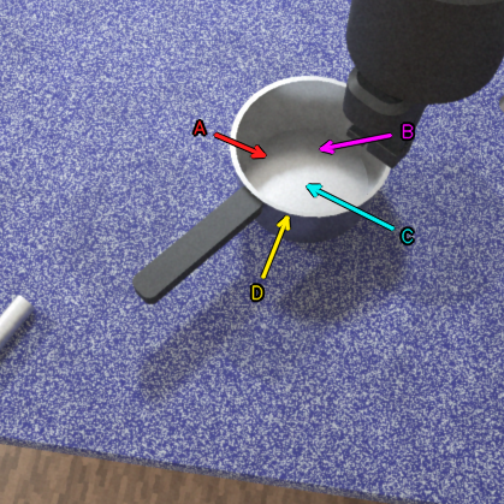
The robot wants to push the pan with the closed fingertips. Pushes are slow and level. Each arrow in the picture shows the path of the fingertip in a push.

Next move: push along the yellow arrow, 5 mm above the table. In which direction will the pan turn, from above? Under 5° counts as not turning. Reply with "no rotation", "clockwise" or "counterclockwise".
no rotation
